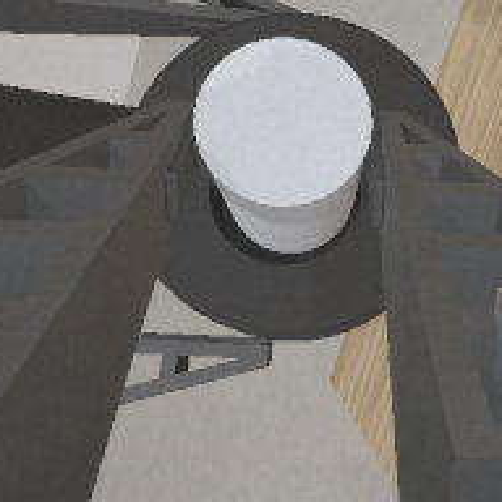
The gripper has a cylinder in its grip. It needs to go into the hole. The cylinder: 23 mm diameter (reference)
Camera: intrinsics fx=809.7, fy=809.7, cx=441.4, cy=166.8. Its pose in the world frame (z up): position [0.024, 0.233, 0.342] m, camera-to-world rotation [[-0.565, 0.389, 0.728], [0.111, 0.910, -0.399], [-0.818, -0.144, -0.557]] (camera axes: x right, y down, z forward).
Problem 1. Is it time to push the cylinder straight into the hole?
Yes. It's lined up and straight, so push it straight in.

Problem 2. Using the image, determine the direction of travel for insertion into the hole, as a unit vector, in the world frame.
[0.87, -0.19, -0.45]

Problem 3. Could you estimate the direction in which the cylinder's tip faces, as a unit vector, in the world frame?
[0.88, -0.19, -0.44]
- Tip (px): (292, 191)
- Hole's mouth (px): (286, 189)
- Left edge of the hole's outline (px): (209, 187)
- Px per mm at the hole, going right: 5.4
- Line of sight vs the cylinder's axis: 12°
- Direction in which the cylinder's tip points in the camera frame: [-0.16, 0.23, 0.96]

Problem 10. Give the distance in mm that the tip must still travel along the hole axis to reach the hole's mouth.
Hard to tell from nearly end-on: roughly 0 to 6 mm. A look from the side would settle it.
